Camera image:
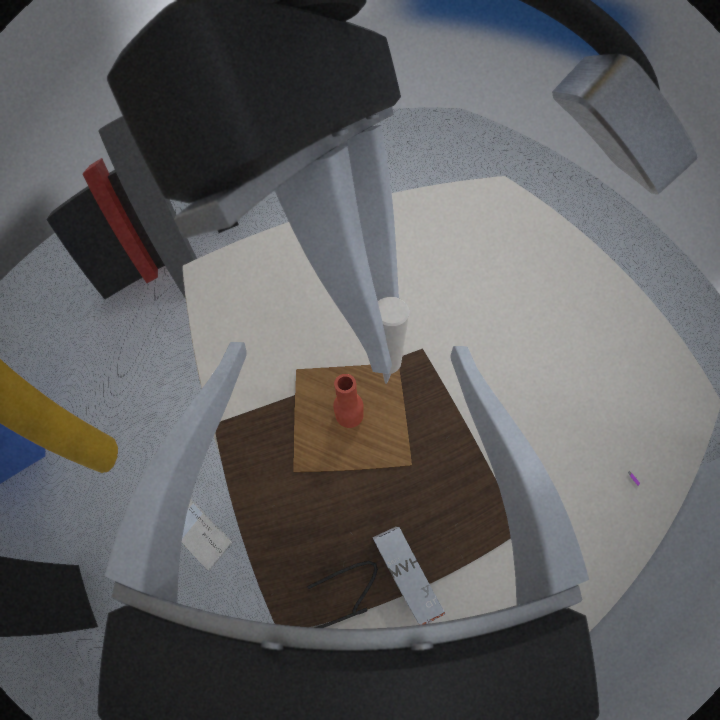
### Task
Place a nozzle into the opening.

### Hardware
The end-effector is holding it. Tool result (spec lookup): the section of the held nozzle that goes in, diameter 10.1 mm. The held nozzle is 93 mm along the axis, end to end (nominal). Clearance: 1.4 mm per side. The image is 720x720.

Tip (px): (386, 382)
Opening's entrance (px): (345, 383)
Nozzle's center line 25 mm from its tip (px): (387, 368)
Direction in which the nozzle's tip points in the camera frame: [0.05, 0.44, 0.90]
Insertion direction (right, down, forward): [0.02, 0.51, 0.86]
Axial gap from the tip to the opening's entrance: 20.5 mm
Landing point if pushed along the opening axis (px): (384, 393)
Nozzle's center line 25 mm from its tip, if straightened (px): (388, 366)
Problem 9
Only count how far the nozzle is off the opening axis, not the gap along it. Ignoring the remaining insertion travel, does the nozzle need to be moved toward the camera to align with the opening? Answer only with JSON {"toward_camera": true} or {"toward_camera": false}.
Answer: {"toward_camera": false}
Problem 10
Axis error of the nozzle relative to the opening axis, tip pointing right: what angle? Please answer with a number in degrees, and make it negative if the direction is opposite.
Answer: 2
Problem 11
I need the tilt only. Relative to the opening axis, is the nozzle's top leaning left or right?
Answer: Left
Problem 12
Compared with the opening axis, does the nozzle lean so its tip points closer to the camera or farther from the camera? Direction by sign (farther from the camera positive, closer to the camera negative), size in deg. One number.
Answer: 5
